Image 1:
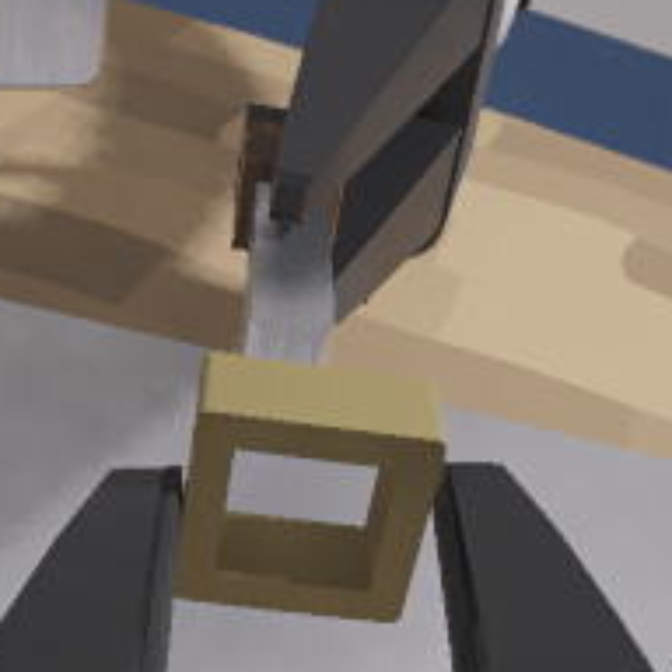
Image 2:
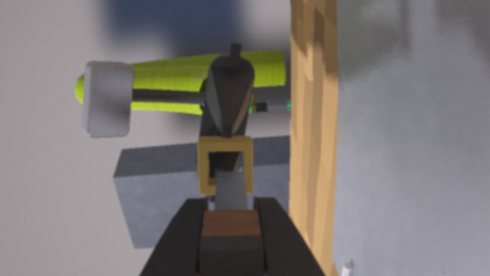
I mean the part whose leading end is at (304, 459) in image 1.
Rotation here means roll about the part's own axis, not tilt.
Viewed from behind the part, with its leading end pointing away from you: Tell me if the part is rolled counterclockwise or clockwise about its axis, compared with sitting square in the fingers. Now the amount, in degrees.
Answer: Clockwise, 10°
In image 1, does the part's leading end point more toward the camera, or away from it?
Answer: Away
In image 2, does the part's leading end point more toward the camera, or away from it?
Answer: Toward
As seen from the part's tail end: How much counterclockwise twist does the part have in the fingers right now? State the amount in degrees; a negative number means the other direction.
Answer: -10
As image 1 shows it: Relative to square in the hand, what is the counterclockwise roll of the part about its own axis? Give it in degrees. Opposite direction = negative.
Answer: -10
